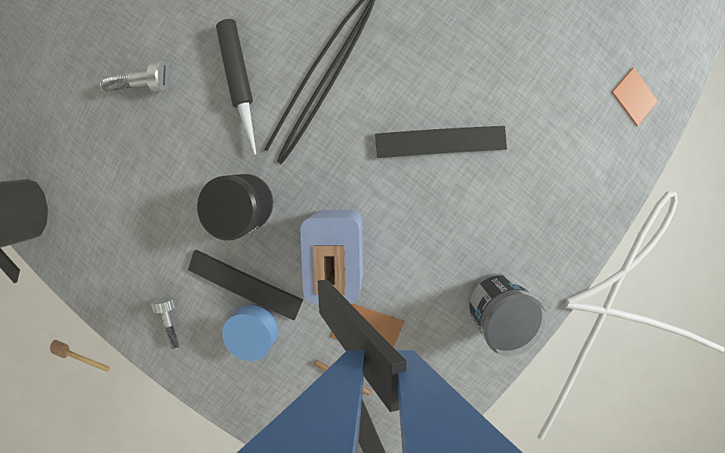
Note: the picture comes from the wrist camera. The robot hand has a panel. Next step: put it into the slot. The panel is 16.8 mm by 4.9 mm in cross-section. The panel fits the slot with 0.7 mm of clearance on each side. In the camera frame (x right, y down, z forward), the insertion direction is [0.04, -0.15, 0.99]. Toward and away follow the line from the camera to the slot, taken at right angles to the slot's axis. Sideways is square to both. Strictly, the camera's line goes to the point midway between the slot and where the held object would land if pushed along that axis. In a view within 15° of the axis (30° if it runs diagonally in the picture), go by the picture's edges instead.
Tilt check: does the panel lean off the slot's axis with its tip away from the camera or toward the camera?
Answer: Away

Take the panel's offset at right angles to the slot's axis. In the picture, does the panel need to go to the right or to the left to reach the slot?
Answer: It needs to go to the left.

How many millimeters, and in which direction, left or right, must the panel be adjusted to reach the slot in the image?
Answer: 2.6 mm, left

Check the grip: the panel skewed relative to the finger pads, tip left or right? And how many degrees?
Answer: Left, 21 degrees
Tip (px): [323, 296]
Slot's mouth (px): [329, 270]
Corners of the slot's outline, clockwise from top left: [323, 256], [333, 256], [334, 285], [324, 285]
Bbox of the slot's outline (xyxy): [323, 256, 334, 285]
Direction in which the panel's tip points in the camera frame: [-0.33, -0.14, 0.93]
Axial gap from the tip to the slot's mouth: 48.0 mm
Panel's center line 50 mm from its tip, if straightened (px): [305, 338]
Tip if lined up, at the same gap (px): [317, 296]
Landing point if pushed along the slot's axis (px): [333, 271]
